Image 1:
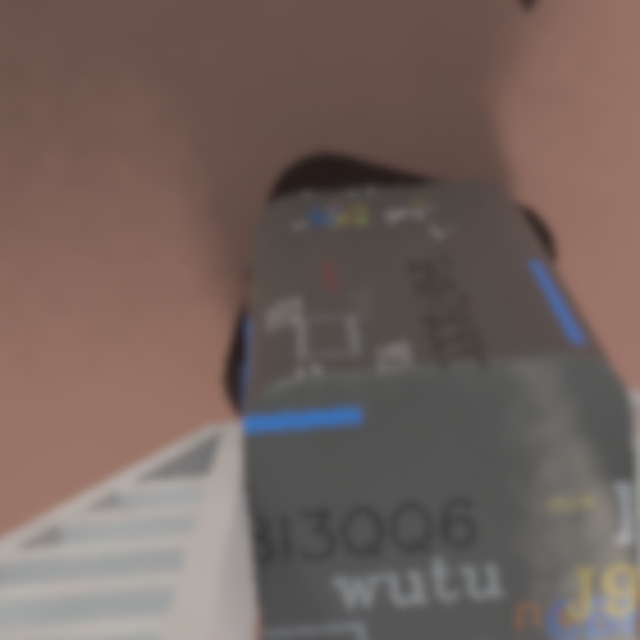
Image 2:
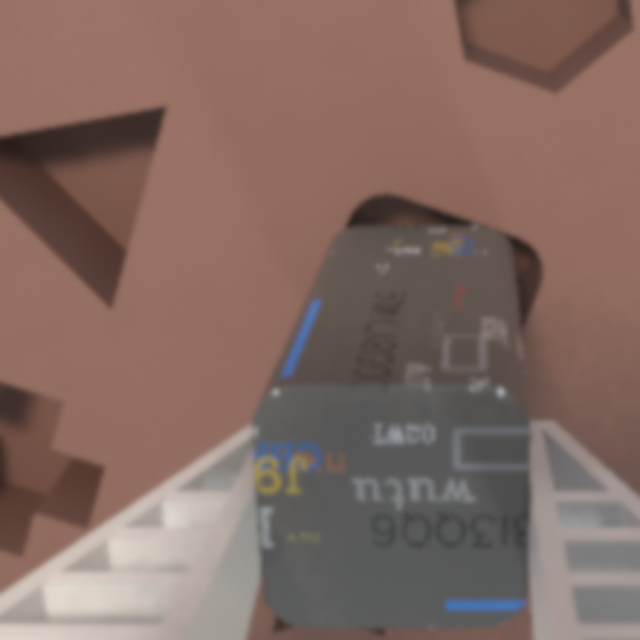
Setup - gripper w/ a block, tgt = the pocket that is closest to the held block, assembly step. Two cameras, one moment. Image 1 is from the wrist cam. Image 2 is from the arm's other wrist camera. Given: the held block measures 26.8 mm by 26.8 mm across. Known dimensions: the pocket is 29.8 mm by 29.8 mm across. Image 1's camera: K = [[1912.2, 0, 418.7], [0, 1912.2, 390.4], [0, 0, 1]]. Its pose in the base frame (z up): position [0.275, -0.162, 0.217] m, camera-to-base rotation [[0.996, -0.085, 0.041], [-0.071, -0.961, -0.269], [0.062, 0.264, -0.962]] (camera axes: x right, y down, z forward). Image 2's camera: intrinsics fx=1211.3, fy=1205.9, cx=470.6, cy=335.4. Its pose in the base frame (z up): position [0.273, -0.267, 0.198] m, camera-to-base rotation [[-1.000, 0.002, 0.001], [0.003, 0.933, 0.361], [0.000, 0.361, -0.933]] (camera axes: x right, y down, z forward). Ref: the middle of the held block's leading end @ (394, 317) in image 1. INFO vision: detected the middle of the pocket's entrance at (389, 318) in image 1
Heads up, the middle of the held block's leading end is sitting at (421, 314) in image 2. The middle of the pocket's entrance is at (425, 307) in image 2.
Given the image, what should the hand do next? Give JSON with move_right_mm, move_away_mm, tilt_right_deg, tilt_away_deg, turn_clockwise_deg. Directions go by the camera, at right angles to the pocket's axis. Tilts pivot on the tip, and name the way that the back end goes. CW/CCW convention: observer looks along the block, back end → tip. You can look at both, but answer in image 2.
{"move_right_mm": 0.4, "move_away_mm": -0.5, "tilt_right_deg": 1, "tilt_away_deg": 2, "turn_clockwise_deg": 20}
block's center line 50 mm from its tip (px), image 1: (432, 489)
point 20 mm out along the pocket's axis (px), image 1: (399, 368)
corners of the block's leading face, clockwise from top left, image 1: (248, 197), (520, 175), (533, 432), (272, 455)
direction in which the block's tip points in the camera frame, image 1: [-0.07, -0.29, 0.95]
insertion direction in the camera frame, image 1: [-0.06, -0.26, 0.96]
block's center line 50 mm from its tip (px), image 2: (400, 459)
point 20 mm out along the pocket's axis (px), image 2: (419, 358)
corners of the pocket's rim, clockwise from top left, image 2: (360, 182), (555, 250), (484, 424), (299, 363)
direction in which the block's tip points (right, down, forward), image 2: [0.01, -0.33, 0.94]
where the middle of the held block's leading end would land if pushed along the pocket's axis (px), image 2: (421, 310)
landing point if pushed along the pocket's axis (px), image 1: (393, 314)
